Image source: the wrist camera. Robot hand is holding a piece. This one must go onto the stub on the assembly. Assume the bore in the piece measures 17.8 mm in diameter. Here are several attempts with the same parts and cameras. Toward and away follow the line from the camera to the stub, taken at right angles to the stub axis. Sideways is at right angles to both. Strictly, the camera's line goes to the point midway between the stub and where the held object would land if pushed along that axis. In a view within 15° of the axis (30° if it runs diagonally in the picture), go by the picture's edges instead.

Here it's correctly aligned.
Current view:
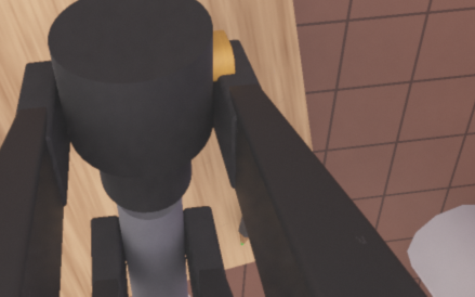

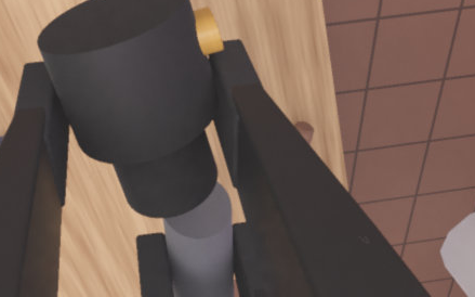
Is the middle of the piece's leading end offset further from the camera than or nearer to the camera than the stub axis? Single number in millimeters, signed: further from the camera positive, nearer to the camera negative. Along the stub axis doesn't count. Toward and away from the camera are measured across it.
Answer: -0.4
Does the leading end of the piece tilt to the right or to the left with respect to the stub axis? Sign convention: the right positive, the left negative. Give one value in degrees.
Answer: 11.2
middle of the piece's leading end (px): (170, 180)

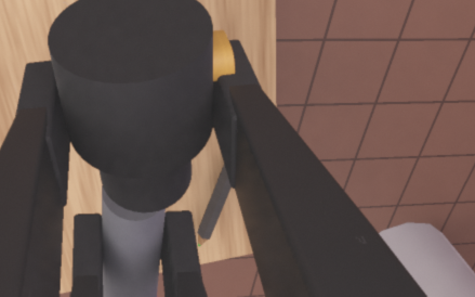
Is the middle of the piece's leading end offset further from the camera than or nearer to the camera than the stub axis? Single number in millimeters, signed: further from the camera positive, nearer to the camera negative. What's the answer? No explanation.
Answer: -1.4
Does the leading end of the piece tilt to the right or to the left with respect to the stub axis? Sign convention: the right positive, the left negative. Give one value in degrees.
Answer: 6.8
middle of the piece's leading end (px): (145, 170)

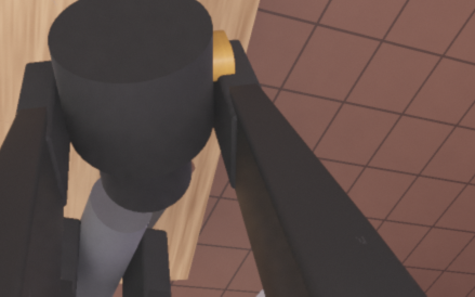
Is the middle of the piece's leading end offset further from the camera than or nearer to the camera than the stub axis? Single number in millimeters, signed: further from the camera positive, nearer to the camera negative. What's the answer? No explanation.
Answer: -0.4
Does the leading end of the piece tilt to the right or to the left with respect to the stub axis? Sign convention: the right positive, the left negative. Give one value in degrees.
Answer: 19.6
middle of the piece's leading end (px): (145, 170)
